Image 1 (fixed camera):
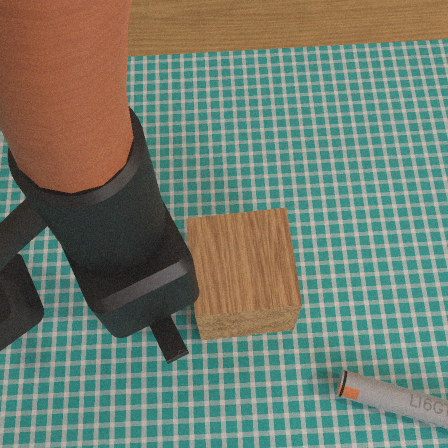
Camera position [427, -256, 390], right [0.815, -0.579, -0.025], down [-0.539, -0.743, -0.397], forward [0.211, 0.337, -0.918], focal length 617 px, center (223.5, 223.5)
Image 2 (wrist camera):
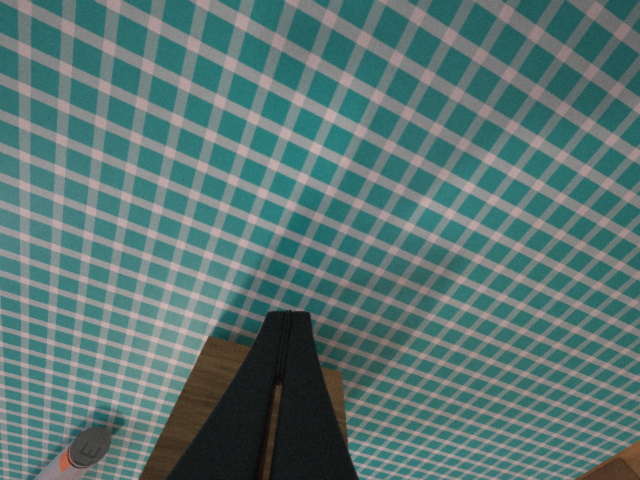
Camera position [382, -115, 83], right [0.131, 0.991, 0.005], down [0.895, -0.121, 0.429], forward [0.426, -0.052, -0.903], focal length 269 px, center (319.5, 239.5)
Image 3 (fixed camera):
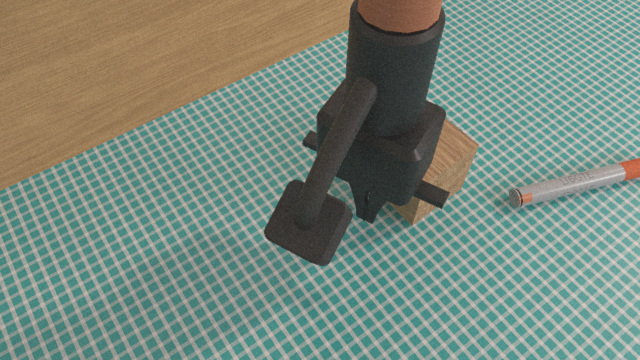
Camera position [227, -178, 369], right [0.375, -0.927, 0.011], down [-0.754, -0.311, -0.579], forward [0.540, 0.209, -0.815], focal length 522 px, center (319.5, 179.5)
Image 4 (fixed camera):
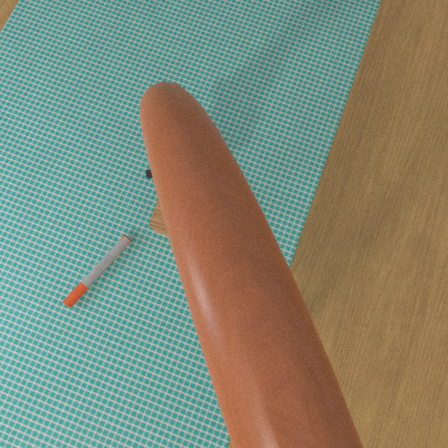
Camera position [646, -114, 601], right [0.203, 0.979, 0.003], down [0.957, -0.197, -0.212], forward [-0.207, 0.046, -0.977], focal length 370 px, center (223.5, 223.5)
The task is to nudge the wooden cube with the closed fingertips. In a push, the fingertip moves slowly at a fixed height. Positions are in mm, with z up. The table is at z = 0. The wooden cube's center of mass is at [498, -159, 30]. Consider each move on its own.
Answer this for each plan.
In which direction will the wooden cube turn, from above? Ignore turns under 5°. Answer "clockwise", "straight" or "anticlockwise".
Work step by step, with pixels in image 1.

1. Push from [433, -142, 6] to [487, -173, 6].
Center of mass: [242, 276]
Path: [143, 326] to [240, 315]
Looking along the push, its line passes 18 mm right of the center of mass.
Pushing on the right turns it counterclockwise.
Answer: anticlockwise

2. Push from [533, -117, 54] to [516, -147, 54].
Center of mass: [242, 276]
Path: [247, 179] to [254, 231]
Looking along the push, its line passes 10 mm left of the center of mass.
Pushing on the left turns it clockwise.
Answer: clockwise

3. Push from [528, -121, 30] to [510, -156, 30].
Center of mass: [242, 276]
Path: [244, 205] to [255, 263]
Looking along the push, its line passes 10 mm left of the center of mass.
Pushing on the left turns it clockwise.
Answer: clockwise
